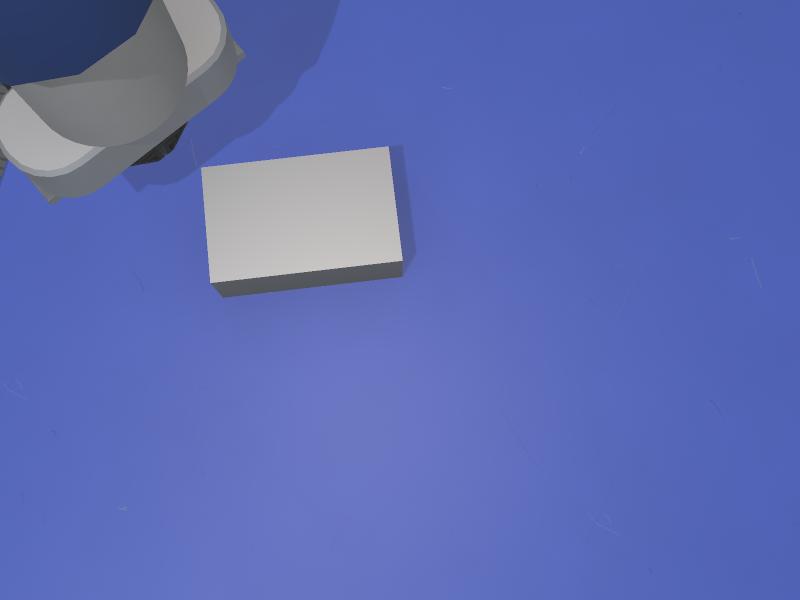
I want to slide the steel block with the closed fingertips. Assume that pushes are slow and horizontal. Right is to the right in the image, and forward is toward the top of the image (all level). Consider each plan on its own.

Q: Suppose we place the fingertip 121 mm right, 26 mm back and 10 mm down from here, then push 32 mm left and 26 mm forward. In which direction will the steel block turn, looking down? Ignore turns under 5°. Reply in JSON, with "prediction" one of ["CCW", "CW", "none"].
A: {"prediction": "CCW"}

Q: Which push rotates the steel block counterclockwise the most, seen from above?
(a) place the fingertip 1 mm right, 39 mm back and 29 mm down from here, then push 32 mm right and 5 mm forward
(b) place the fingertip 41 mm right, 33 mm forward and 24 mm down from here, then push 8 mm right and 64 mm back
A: (b)

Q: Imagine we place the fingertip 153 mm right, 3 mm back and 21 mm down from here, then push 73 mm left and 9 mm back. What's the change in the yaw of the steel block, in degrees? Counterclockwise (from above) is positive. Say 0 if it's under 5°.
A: 16

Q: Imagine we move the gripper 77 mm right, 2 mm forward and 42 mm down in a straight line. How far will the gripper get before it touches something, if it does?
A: About 22 mm

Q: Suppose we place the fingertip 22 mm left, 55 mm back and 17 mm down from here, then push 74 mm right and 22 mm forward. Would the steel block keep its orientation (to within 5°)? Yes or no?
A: Yes

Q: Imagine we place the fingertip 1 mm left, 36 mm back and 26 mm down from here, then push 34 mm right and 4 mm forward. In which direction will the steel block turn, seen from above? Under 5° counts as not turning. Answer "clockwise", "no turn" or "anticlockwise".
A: no turn

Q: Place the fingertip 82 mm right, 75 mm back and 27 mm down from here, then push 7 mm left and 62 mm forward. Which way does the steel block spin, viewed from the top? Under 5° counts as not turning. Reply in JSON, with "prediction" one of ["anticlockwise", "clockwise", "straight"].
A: {"prediction": "anticlockwise"}

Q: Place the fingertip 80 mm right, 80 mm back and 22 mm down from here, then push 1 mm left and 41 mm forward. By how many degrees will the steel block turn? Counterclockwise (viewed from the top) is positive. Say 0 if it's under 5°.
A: 26

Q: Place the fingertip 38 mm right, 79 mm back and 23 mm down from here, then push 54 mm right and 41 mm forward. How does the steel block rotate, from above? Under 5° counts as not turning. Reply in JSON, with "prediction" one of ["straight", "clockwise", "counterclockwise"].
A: {"prediction": "counterclockwise"}

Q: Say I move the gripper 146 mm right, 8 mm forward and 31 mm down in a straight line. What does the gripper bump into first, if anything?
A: The steel block

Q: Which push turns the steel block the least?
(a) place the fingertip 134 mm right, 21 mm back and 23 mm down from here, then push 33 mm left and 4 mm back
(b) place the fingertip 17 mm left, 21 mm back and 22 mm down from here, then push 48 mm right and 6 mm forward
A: (a)
